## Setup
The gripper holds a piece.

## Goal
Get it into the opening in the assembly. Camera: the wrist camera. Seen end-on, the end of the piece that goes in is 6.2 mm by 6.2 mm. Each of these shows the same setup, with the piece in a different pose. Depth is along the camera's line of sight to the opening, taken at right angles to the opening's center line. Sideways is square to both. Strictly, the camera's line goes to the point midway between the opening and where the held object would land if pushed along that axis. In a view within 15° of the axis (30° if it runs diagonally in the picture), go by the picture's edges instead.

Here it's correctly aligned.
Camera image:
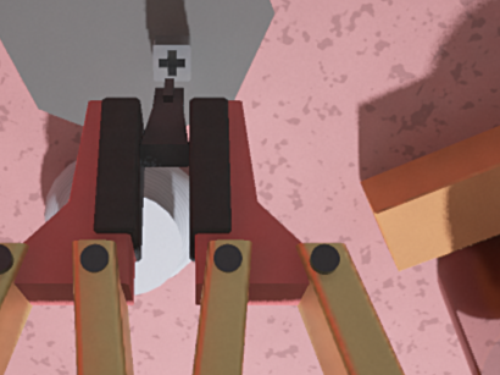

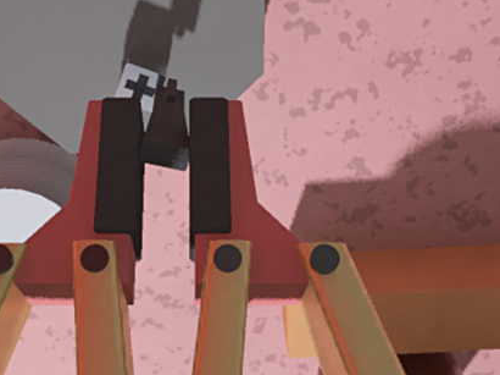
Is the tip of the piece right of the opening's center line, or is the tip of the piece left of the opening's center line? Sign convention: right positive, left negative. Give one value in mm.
6.4

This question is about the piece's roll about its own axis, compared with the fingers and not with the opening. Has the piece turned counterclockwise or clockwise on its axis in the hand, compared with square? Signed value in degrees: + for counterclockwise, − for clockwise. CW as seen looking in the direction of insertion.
-13

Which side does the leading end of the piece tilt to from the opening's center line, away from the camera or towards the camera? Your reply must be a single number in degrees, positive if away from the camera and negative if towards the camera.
2
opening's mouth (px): (140, 88)
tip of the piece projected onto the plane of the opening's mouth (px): (169, 91)

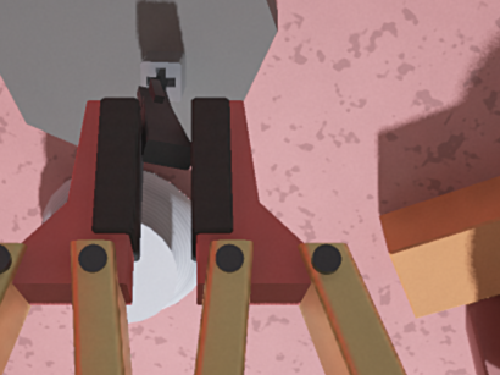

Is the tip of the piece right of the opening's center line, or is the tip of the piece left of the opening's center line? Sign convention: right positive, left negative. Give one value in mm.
-0.9

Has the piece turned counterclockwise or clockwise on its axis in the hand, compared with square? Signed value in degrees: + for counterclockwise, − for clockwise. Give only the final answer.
-16

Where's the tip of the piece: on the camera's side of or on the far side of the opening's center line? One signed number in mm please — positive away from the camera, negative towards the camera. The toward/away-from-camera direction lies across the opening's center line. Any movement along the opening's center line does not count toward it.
0.8
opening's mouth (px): (161, 81)
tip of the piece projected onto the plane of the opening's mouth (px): (155, 83)

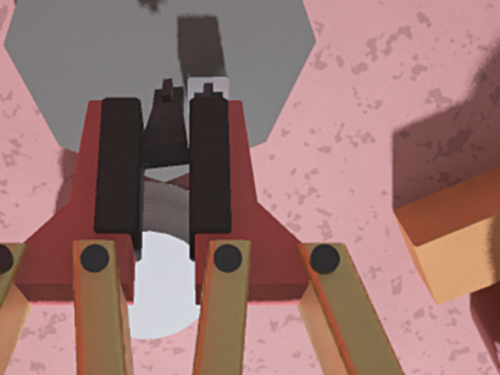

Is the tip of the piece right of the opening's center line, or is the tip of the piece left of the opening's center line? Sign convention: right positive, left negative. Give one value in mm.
-8.2

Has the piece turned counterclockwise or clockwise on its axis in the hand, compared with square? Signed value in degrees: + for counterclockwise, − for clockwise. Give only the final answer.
7

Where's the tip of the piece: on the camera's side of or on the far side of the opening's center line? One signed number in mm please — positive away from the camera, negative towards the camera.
-3.6
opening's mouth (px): (208, 96)
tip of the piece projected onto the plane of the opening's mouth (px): (169, 85)

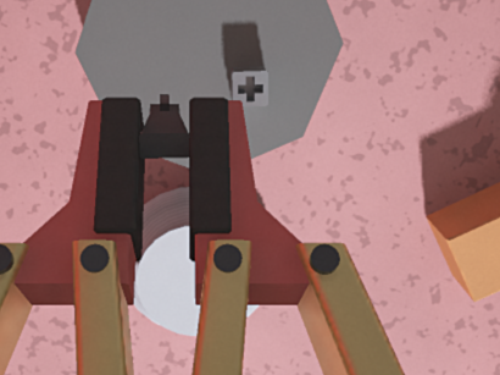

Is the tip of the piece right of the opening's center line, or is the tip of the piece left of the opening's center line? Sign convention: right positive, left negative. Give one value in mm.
-20.6

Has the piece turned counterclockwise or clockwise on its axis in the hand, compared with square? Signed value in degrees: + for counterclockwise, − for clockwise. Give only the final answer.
0

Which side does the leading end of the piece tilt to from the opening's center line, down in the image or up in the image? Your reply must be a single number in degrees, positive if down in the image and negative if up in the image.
0

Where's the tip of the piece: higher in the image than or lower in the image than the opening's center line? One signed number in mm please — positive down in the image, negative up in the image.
-0.9
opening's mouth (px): (250, 89)
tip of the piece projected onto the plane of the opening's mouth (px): (169, 85)

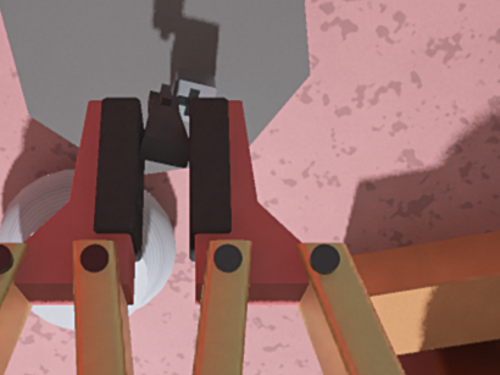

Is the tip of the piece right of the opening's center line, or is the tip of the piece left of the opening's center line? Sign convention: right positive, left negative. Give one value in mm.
-6.2

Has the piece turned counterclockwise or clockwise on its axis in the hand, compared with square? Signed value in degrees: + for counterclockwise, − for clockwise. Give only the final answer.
-14

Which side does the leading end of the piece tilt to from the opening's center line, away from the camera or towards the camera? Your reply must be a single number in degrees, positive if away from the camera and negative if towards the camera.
4

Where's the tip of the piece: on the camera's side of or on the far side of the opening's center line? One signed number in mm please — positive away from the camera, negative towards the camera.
-1.1
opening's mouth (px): (191, 102)
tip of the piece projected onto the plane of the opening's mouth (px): (163, 96)

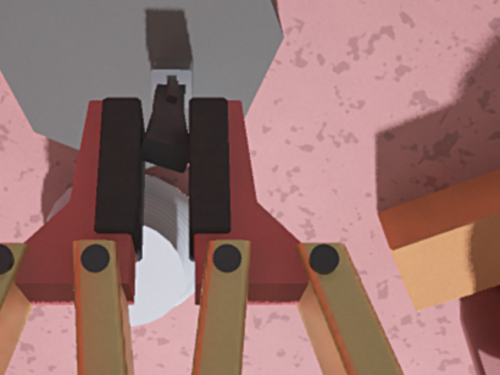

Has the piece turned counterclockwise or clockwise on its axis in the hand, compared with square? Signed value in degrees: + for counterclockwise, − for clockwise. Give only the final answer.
-20

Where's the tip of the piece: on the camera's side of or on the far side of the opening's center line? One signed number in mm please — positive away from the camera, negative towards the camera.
-2.0
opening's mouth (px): (171, 88)
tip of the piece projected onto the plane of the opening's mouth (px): (172, 80)

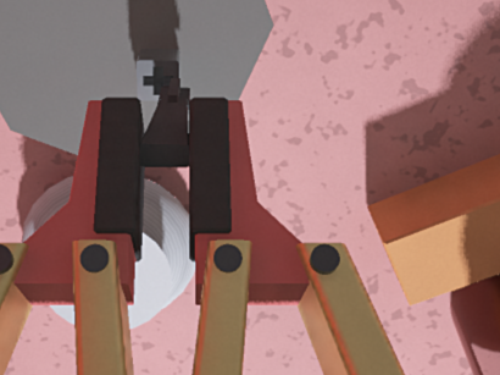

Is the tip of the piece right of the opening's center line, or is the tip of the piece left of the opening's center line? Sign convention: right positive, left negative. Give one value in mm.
4.0

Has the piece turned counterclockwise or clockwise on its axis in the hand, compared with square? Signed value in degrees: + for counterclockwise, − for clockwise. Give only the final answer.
0

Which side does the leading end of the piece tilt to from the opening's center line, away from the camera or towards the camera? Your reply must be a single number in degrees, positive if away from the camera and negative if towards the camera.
0

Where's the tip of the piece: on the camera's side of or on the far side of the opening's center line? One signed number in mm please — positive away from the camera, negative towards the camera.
1.9
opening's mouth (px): (158, 81)
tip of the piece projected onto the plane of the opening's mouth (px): (175, 91)
